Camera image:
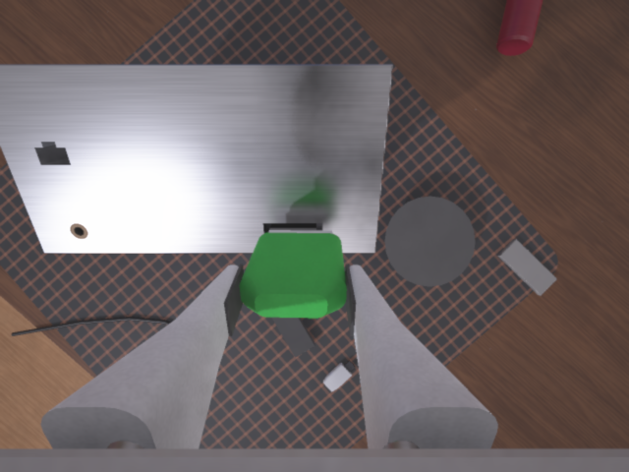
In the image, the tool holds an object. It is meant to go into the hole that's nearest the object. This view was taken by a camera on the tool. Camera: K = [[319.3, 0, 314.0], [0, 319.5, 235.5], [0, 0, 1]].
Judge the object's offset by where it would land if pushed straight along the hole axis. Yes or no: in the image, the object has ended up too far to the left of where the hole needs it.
No
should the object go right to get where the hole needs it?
no
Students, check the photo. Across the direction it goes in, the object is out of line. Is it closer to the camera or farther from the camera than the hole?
Closer
